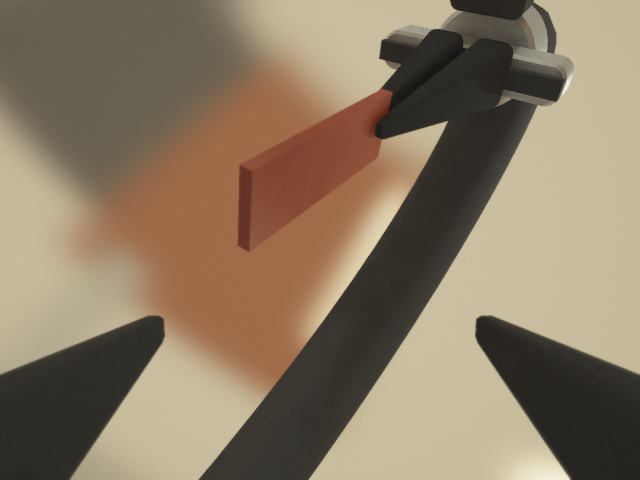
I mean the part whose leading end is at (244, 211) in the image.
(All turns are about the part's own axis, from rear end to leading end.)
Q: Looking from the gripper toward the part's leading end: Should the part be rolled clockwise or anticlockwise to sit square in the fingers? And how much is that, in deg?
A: 4.1° clockwise

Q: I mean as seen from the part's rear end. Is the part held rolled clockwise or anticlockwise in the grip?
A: anticlockwise

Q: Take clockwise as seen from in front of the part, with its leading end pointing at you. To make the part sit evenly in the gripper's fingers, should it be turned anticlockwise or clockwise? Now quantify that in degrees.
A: 4.1° anticlockwise

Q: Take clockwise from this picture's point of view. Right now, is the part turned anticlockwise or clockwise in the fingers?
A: clockwise
